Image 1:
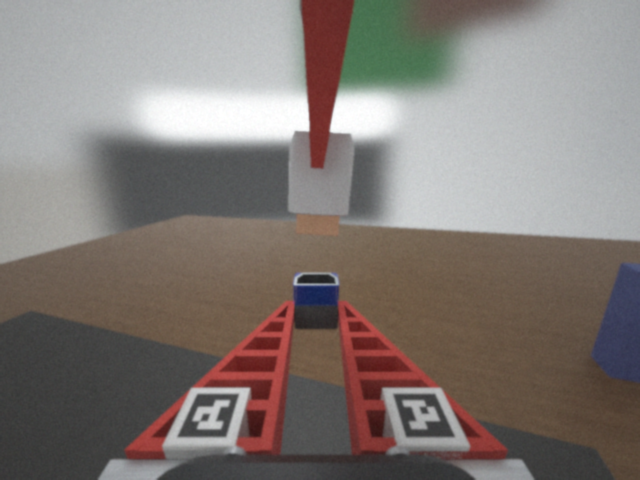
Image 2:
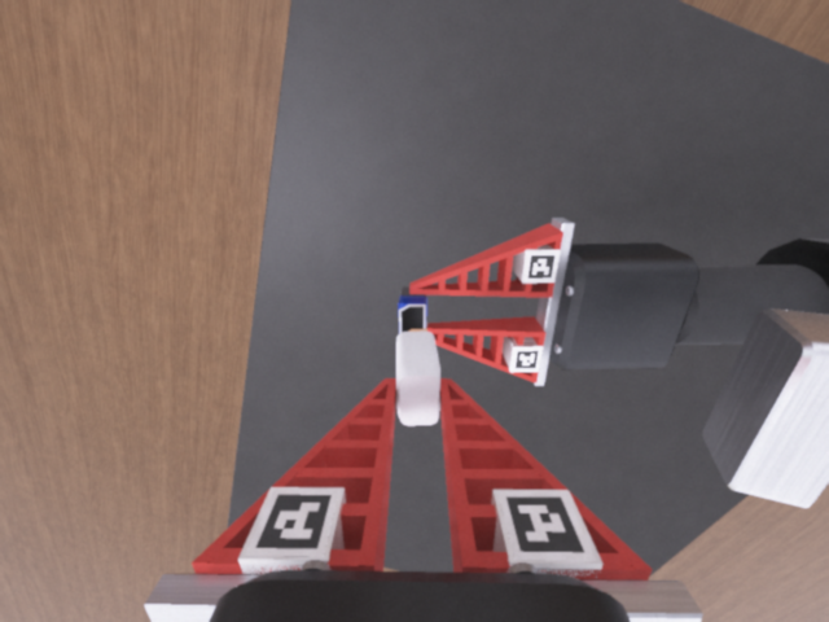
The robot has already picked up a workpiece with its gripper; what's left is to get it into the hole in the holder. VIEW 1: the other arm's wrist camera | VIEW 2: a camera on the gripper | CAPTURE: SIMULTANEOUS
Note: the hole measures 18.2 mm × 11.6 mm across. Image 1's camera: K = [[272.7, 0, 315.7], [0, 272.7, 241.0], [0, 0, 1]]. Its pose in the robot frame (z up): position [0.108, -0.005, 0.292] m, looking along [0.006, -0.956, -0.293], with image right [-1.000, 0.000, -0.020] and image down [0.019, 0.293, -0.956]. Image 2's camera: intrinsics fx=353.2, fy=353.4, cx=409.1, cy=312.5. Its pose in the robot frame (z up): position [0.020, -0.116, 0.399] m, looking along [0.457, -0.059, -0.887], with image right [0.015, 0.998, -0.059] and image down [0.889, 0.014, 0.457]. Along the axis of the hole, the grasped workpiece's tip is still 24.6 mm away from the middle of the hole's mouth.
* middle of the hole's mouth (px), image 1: (316, 278)
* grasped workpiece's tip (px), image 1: (317, 230)
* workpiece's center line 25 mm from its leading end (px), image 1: (320, 173)
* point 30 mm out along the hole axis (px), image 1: (316, 217)
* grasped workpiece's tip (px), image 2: (414, 346)
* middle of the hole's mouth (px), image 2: (412, 322)
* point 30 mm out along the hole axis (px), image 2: (408, 353)
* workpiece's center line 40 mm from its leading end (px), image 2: (419, 399)
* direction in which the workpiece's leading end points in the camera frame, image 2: [-0.02, -0.39, 0.92]
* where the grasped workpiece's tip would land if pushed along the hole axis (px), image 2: (417, 321)
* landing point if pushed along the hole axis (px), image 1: (317, 281)
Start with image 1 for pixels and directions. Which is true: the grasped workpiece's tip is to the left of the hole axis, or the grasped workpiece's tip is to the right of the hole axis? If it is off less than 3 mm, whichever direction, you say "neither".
neither
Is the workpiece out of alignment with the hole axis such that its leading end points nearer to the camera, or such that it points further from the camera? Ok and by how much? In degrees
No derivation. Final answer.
further, 5°
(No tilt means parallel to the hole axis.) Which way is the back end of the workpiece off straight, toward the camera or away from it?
Toward the camera, by 5°.
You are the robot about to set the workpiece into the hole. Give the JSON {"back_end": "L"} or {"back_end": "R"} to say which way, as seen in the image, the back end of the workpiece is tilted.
{"back_end": "R"}
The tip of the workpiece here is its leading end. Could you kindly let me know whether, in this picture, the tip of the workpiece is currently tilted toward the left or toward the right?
The tip is tilted toward the left.
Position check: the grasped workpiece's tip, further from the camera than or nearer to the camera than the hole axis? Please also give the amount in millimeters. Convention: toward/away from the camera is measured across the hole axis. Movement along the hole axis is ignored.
nearer, 3 mm
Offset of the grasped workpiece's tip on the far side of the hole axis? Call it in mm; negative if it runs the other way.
-3
